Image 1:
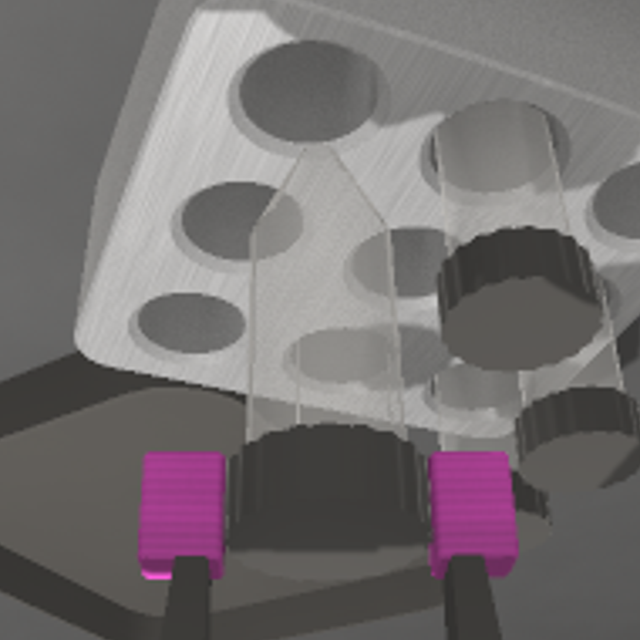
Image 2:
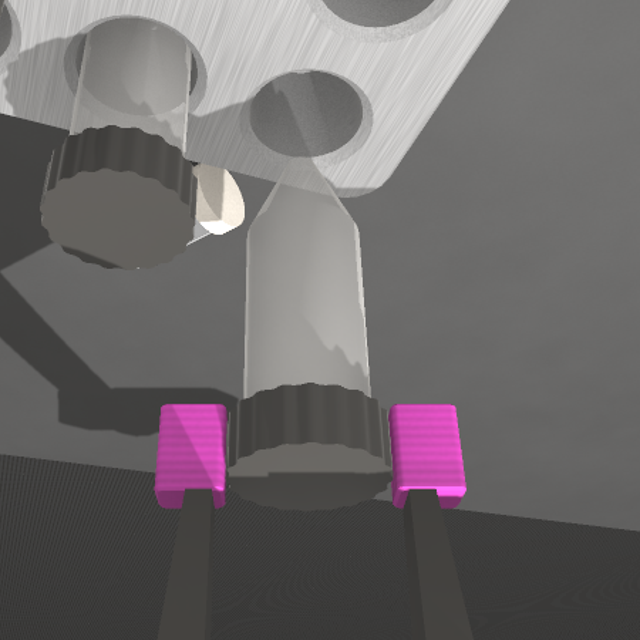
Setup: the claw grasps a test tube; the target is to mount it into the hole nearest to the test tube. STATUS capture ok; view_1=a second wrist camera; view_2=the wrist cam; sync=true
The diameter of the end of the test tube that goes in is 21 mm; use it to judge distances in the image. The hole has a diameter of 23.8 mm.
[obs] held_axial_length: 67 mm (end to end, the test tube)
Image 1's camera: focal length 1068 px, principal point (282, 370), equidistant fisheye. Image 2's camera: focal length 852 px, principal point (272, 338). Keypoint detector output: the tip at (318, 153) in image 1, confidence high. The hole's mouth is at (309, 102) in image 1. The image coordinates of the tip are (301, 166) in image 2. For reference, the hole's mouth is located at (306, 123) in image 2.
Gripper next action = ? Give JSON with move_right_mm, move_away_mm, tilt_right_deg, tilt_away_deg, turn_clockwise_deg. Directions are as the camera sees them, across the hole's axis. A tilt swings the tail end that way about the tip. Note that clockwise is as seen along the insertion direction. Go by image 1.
{"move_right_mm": -1.3, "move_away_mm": -0.1, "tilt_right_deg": 0, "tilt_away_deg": 0, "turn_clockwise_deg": 0}
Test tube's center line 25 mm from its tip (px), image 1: (321, 275)
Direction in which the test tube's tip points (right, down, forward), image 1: [0.00, -0.84, 0.55]
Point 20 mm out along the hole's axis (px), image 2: (309, 195)
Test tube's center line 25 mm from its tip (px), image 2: (303, 265)
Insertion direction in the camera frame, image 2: [-0.01, -0.84, 0.55]
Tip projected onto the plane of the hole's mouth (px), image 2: (299, 123)
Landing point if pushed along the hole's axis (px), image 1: (317, 102)
